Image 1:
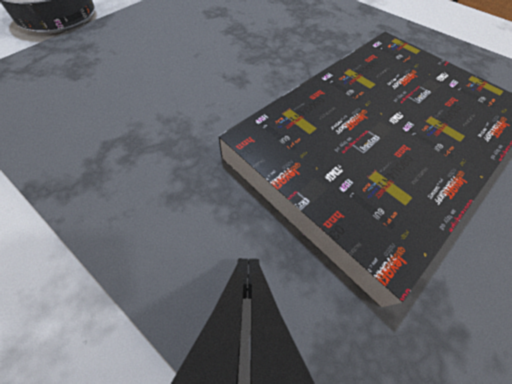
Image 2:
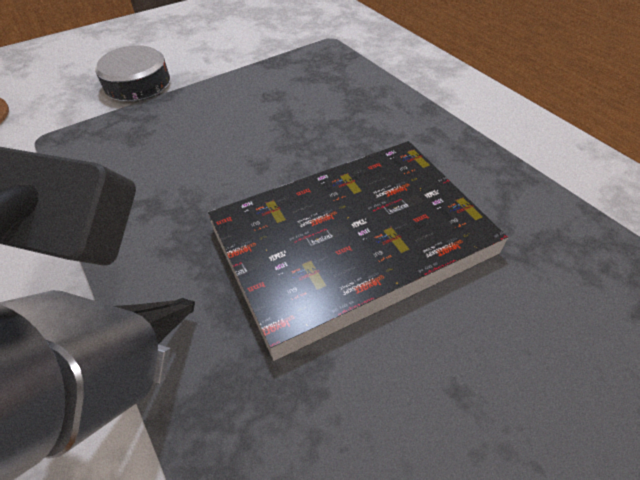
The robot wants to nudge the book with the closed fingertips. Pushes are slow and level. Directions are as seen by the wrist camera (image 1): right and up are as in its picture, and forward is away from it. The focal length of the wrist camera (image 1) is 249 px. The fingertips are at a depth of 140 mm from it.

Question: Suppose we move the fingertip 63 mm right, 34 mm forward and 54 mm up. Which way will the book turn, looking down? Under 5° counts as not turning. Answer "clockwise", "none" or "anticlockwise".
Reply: none

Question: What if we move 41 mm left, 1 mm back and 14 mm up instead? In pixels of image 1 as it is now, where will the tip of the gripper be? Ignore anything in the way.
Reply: (174, 241)

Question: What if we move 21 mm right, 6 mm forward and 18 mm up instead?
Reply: (284, 230)

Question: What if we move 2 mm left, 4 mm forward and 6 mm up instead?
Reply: (244, 252)

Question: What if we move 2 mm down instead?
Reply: (248, 268)
